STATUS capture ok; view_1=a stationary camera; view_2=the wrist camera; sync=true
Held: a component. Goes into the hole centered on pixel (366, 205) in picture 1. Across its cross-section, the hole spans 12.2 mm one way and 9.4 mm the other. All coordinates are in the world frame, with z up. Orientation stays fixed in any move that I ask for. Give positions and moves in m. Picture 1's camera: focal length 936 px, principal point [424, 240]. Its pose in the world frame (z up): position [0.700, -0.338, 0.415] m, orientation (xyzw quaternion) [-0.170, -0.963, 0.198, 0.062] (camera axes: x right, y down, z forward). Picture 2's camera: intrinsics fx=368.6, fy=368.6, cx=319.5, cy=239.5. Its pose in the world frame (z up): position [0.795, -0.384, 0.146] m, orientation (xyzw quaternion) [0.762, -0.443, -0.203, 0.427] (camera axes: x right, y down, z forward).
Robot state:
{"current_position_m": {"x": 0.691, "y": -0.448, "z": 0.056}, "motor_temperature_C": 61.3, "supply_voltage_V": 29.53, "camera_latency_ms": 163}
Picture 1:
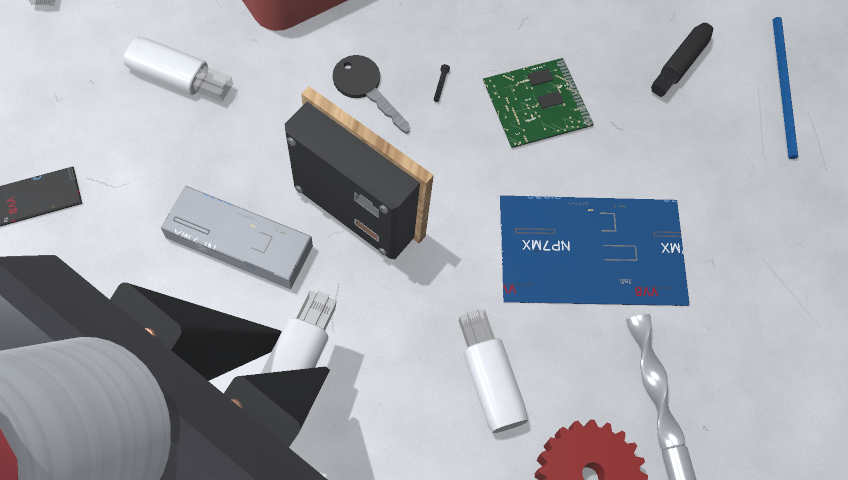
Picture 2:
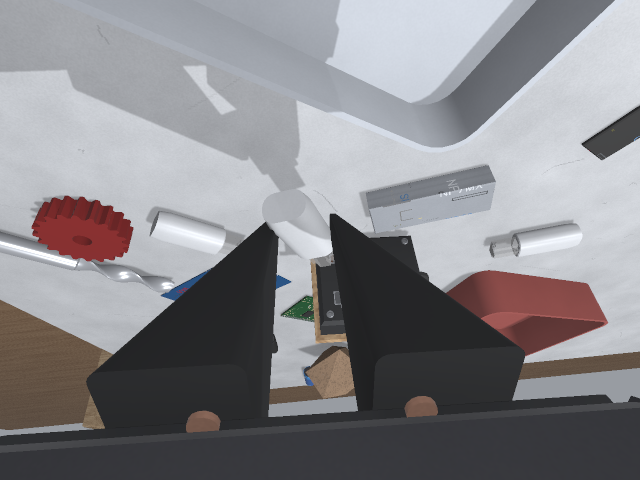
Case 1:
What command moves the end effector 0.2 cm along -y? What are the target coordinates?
{"x": 0.691, "y": -0.450, "z": 0.056}
